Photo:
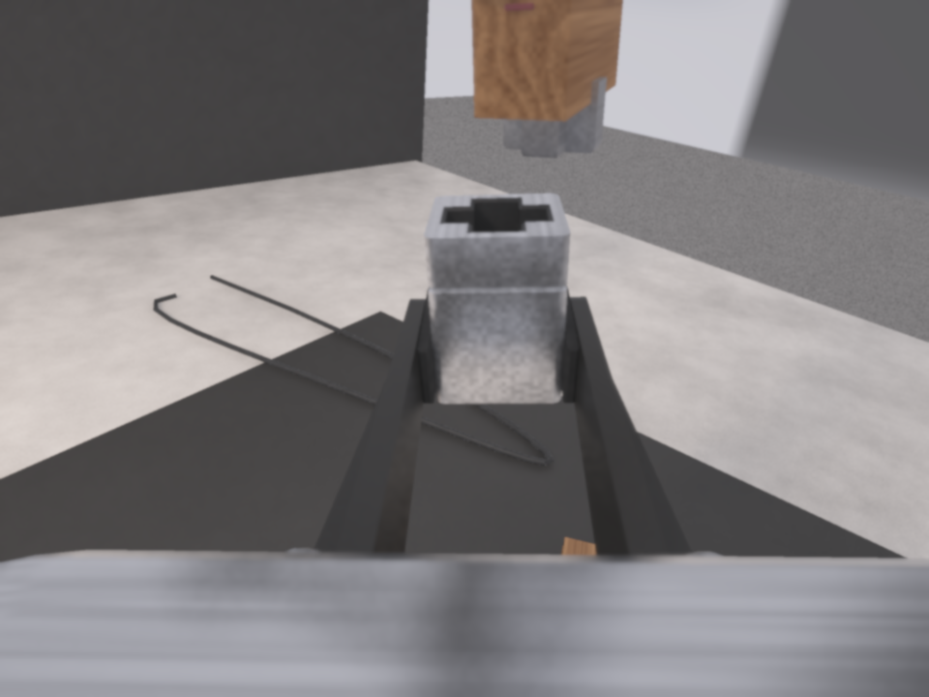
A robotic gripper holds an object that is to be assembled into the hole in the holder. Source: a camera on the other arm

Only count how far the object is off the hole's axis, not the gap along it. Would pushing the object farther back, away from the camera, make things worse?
Yes
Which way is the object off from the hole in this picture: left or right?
right
